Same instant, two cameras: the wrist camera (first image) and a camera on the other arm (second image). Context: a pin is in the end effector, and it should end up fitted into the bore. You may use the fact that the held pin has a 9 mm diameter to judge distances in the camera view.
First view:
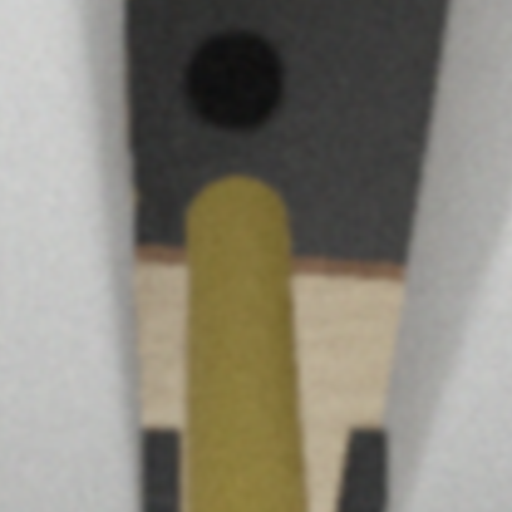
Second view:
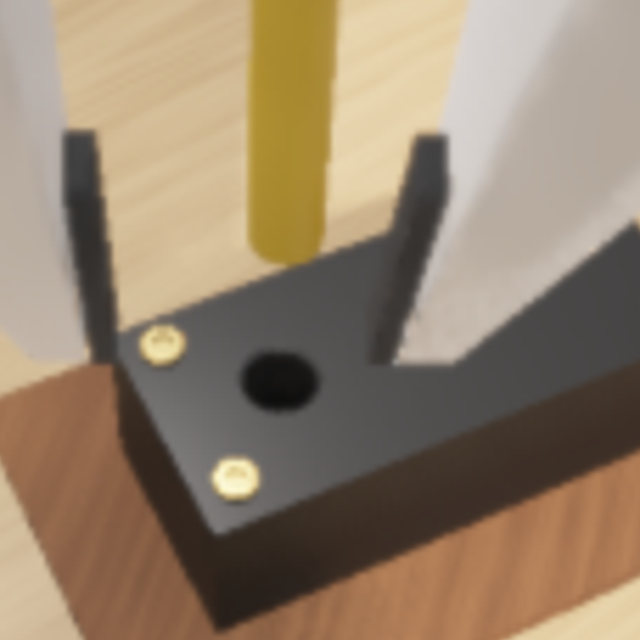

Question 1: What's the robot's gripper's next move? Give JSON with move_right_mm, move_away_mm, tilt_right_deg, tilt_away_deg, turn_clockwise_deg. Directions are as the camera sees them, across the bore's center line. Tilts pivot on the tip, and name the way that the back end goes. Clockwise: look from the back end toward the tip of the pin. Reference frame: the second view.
{"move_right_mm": 0.2, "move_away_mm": 0.3, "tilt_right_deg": 0, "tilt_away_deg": 0, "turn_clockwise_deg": 0}
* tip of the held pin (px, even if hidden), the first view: [237, 222]
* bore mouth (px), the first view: [235, 85]
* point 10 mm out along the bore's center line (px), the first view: [237, 128]
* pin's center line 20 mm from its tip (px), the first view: [241, 336]
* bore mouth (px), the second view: [280, 379]
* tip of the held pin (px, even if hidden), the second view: [285, 240]
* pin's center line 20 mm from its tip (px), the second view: [290, 123]
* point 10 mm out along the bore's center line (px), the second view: [282, 334]
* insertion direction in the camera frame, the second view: [0.02, 0.48, 0.88]
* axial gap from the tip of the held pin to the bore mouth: 29.1 mm
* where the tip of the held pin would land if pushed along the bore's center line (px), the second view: [278, 380]
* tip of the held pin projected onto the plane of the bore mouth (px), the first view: [232, 87]
